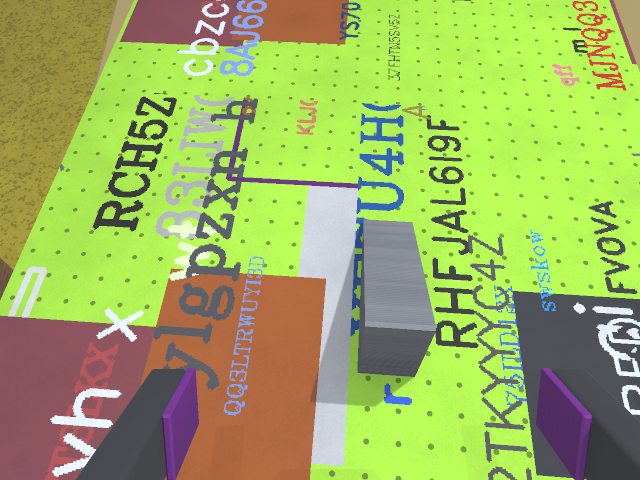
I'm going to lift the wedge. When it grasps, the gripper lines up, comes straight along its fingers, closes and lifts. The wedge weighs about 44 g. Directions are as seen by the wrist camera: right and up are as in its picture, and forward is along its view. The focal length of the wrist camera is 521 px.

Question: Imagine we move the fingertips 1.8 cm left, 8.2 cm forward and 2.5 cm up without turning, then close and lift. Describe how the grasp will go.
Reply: A finger hits the wedge on the way in.

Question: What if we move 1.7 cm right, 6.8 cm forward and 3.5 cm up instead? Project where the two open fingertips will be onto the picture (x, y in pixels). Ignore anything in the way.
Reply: (286, 247) and (506, 246)

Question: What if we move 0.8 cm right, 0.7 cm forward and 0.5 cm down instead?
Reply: (237, 406) and (560, 406)

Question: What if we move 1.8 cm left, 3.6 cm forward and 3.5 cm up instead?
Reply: (165, 246) and (428, 246)

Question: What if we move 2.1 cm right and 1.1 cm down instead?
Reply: (283, 439) and (624, 440)

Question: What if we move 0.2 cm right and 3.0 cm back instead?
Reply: (169, 445) and (620, 446)

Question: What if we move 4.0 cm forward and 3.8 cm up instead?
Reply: (227, 237) and (484, 237)
